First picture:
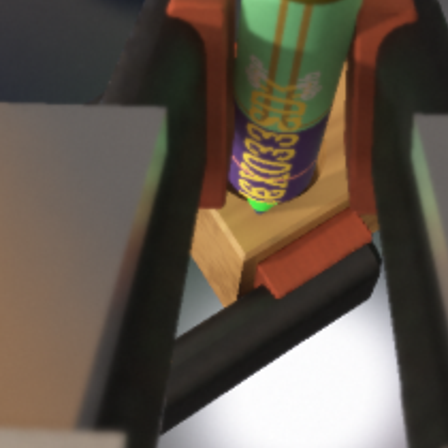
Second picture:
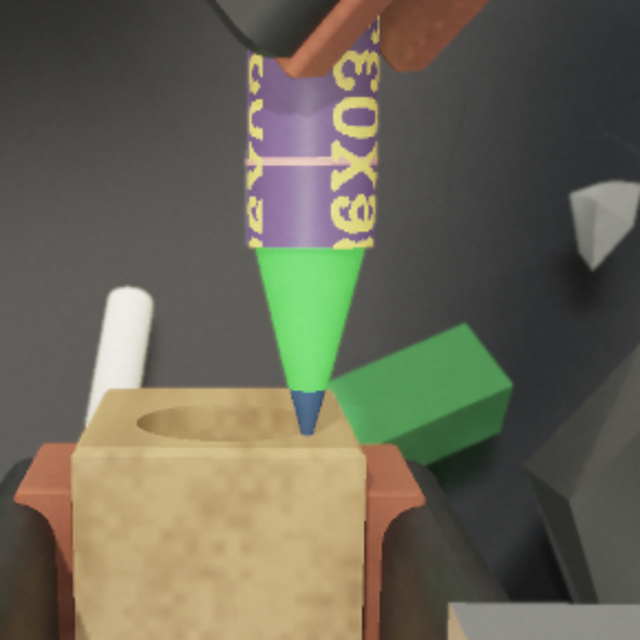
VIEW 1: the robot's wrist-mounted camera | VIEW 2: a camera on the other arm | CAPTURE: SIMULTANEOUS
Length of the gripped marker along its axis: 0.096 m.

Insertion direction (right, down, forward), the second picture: [0.01, 0.98, 0.19]
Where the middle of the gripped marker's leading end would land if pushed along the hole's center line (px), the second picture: (307, 435)
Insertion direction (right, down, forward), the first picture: [-0.05, 0.55, 0.84]
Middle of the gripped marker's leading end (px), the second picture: (307, 434)
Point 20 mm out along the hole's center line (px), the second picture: (225, 257)
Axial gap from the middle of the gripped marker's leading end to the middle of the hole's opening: 0.2 mm
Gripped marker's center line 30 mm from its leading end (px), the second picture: (311, 169)

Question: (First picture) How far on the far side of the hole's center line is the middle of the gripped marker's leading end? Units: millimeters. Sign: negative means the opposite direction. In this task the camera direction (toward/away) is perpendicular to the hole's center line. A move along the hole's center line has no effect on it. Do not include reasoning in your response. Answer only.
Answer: -12.0
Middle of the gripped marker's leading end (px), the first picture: (259, 210)
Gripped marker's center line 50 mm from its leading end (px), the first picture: (285, 76)
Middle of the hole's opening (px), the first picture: (266, 146)
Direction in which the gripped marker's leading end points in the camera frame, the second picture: [0.01, 0.98, 0.19]
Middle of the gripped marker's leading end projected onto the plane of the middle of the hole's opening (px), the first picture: (259, 211)
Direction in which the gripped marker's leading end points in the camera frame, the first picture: [-0.05, 0.55, 0.84]
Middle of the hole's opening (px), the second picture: (224, 421)
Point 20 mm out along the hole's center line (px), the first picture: (275, 96)
